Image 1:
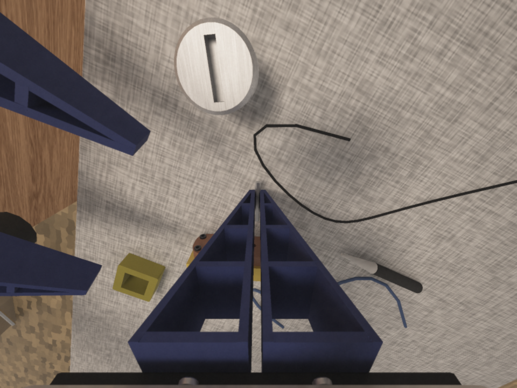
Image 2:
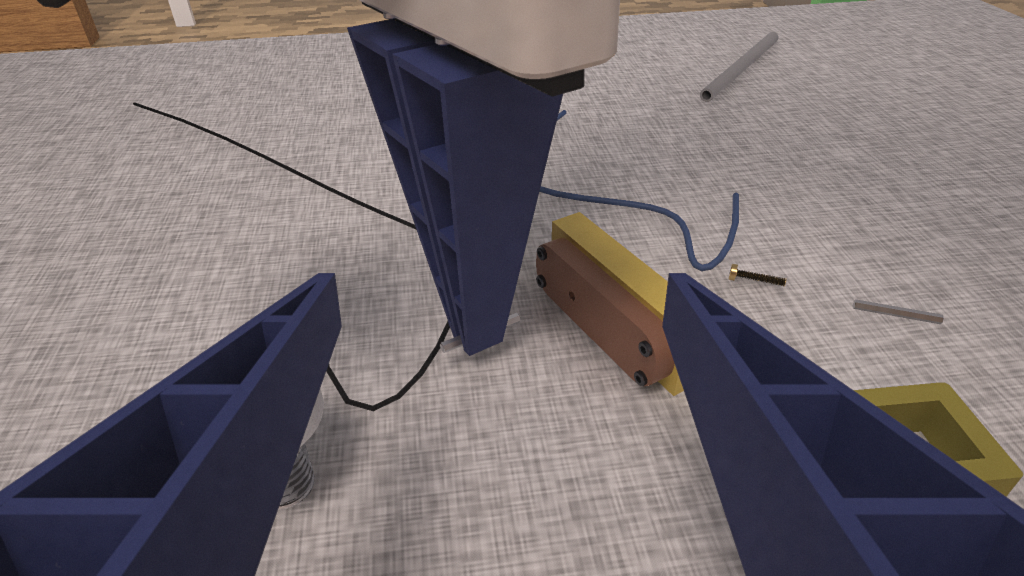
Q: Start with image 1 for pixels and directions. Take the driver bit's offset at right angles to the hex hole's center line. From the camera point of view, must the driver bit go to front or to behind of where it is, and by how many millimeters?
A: To front, 2 mm

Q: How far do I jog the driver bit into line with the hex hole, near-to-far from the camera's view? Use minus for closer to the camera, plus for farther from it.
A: -2 mm

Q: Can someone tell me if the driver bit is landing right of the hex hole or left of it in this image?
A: It's landing right of it.

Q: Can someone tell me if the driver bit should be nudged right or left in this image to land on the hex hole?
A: It should be nudged left.

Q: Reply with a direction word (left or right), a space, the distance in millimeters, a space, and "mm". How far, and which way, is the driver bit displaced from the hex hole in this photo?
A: right 2 mm
